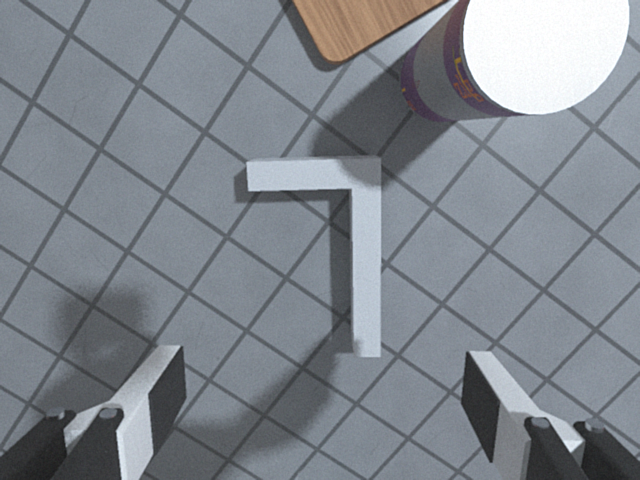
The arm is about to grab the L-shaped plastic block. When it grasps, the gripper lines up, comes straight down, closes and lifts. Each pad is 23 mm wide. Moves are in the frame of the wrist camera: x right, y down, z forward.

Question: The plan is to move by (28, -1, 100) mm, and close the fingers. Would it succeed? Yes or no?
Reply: No
